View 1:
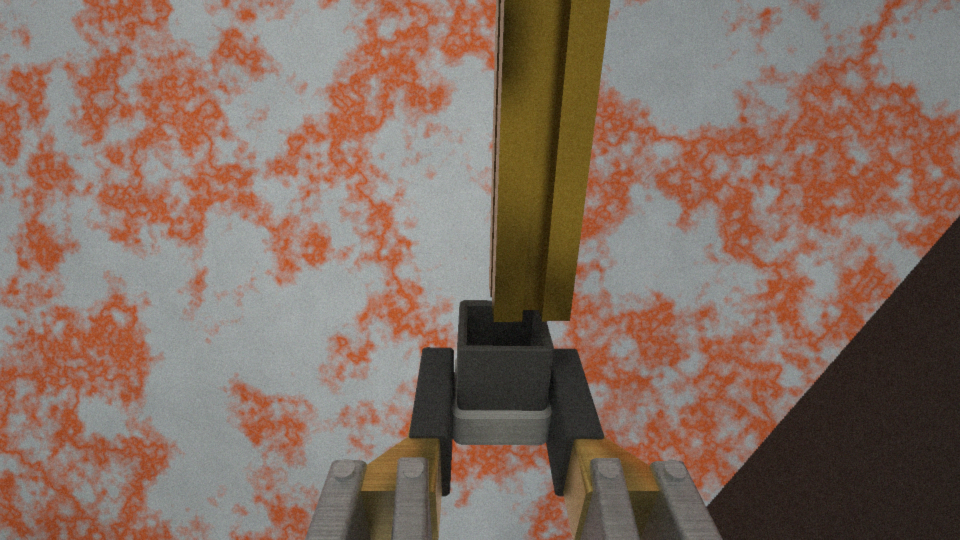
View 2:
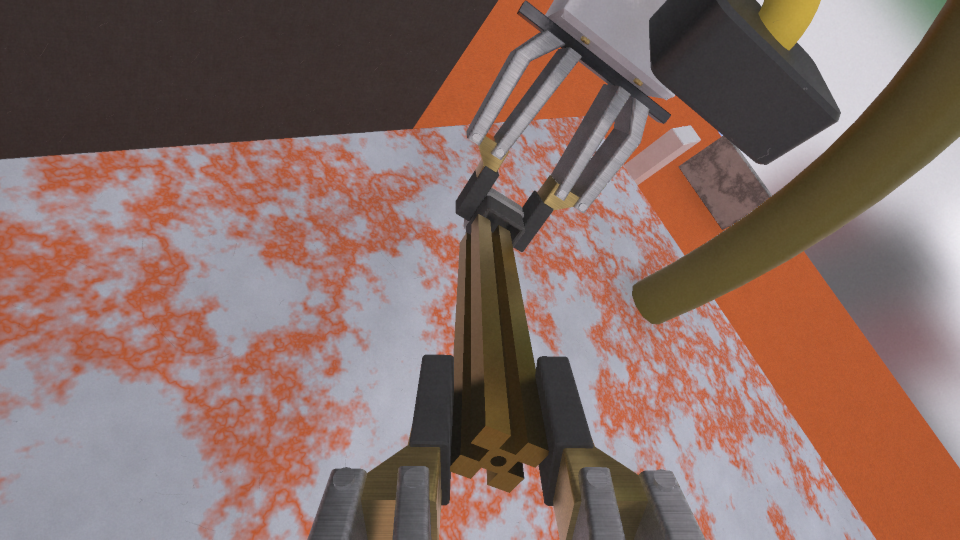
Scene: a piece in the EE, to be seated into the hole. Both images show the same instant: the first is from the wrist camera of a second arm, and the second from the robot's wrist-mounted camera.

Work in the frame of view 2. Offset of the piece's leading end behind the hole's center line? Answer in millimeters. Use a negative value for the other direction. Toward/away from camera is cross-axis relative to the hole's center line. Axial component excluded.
-3

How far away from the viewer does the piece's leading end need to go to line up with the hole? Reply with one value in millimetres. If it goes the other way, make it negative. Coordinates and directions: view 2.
3

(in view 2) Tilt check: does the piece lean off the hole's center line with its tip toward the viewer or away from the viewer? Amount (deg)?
0°

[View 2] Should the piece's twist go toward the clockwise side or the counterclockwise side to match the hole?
clockwise

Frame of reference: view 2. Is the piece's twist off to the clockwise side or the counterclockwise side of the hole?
counterclockwise

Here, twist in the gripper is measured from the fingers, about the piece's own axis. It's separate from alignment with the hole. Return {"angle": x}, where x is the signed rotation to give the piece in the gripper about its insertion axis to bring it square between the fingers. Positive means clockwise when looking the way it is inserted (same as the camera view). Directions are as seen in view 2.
{"angle": -29}

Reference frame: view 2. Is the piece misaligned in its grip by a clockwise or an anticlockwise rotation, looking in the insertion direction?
Clockwise
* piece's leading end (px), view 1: (526, 301)
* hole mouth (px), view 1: (503, 322)
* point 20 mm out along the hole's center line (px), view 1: (506, 258)
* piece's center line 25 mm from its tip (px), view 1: (532, 217)
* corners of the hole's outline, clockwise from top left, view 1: (467, 303), (534, 304), (544, 344), (466, 343)
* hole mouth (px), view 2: (495, 236)
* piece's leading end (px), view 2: (484, 237)
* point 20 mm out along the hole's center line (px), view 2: (496, 252)
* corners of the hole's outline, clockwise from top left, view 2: (489, 212), (520, 231), (500, 258), (470, 241)
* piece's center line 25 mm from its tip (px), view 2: (485, 258)
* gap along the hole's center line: 6 mm
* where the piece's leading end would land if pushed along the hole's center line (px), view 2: (484, 232)
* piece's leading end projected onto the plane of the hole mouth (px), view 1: (525, 320)
